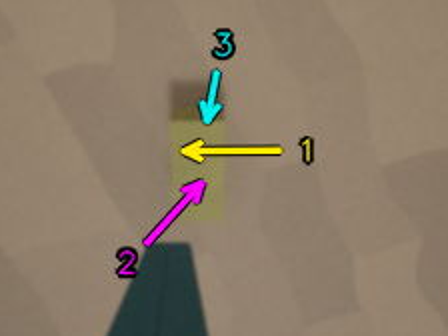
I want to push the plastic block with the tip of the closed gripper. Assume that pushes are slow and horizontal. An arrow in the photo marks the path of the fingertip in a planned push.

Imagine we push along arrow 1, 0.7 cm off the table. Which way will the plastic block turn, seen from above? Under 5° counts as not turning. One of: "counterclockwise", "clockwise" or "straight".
counterclockwise
